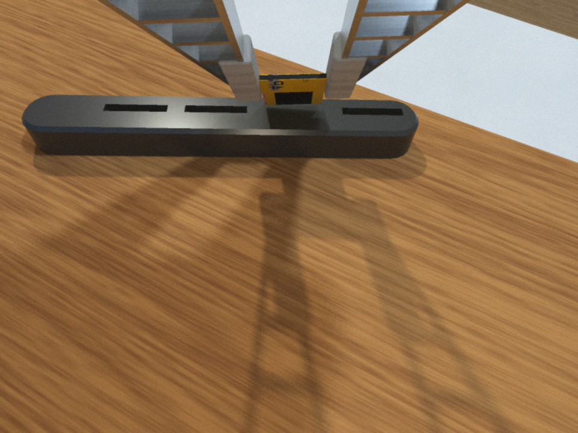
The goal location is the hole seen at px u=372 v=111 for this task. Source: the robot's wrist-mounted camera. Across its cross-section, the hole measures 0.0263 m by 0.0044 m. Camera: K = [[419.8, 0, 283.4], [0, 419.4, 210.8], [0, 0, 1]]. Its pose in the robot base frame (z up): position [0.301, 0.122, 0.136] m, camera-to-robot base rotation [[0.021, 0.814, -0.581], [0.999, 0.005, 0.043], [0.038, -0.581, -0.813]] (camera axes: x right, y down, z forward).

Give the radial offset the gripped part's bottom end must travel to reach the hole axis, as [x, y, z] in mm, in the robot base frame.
[2.5, 34.3, 0.0]

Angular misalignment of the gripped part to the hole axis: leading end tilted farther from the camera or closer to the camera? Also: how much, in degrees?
farther, 35°

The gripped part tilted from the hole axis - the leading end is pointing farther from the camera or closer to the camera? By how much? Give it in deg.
farther, 35°

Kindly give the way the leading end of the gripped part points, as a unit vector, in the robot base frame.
[-0.57, 0.07, -0.82]

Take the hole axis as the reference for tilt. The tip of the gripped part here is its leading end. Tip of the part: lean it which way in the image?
Right

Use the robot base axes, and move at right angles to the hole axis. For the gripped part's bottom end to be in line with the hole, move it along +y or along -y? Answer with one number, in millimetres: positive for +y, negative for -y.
34.3
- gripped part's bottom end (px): [293, 102]
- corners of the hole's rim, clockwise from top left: [341, 107], [401, 108], [403, 115], [342, 114]
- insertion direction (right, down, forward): [-0.04, 0.58, 0.81]
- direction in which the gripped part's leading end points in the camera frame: [0.03, 0.02, 1.00]
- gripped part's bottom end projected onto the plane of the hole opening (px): [293, 106]
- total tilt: 35°
